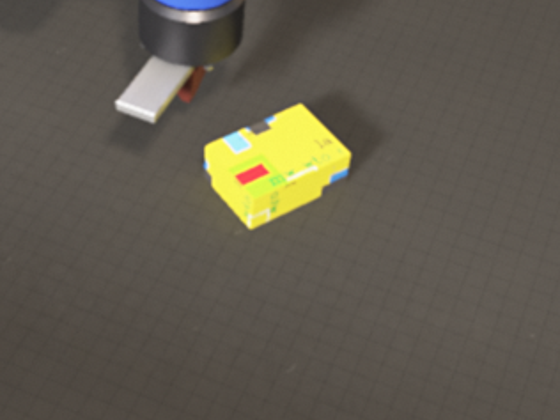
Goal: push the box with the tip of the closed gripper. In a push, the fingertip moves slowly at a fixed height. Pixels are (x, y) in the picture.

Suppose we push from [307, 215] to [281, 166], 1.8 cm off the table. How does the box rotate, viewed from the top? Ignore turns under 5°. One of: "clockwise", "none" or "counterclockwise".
none
